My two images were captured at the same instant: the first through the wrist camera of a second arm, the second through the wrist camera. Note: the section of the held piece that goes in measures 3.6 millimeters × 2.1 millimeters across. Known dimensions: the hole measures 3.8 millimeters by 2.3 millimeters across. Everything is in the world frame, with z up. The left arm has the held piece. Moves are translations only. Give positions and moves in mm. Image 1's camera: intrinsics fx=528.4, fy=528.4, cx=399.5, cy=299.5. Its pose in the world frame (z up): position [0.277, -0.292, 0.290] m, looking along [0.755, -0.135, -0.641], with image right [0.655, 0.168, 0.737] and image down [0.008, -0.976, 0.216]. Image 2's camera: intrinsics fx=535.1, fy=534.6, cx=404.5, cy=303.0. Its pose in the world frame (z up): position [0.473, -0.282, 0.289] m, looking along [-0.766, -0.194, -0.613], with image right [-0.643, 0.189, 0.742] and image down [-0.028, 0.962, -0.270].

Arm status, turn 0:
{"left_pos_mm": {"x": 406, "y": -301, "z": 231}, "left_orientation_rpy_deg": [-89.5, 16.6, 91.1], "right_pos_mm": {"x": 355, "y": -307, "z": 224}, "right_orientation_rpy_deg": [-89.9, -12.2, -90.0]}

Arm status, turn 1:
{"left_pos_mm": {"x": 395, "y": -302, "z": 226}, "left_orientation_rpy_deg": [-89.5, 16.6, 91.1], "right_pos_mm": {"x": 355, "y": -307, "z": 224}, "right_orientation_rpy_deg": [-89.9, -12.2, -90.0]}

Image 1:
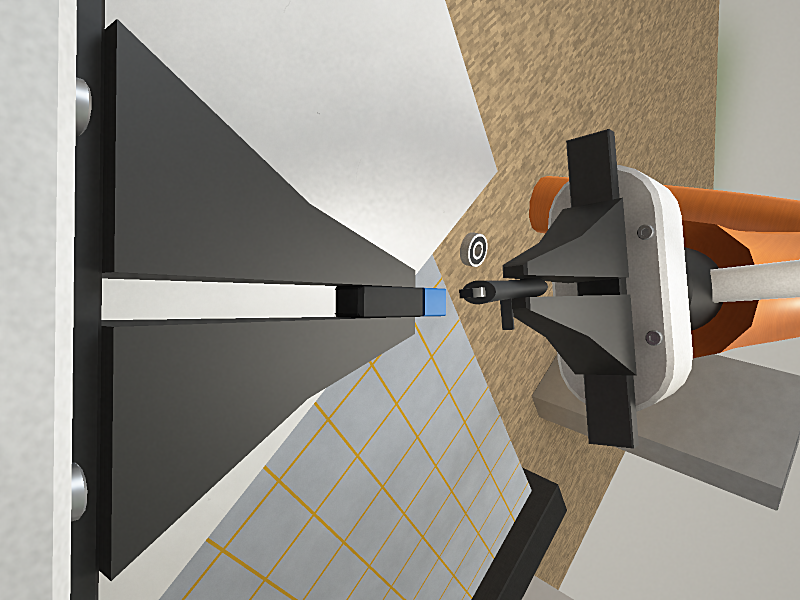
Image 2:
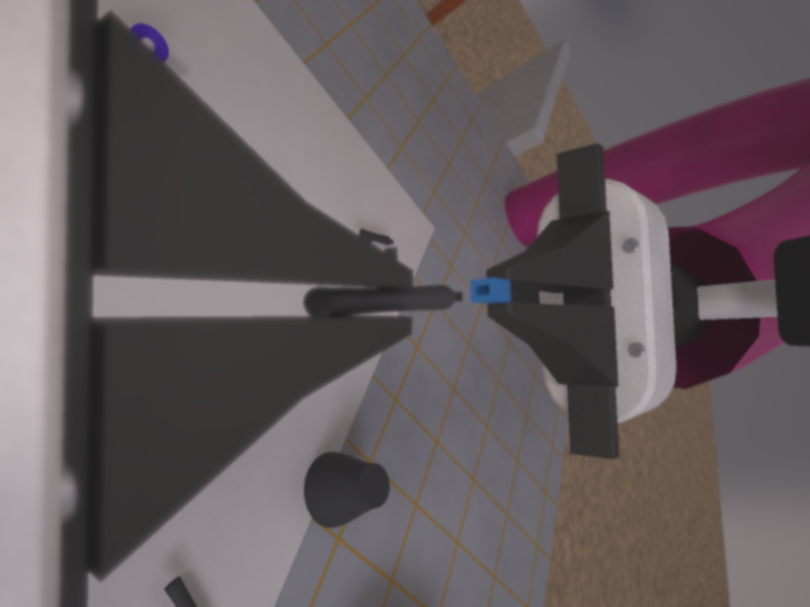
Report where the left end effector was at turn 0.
{"x": 406, "y": -301, "z": 231}
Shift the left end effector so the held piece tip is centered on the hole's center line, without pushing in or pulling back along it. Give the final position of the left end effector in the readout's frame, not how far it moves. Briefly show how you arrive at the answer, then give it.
Now at {"x": 395, "y": -302, "z": 226}
Move by {"x": 0, "y": -2, "z": 0}
x: 395 + 0 = 395
y: -302 - 2 = -304
z: 226 + 0 = 226
Answer: {"x": 395, "y": -304, "z": 226}
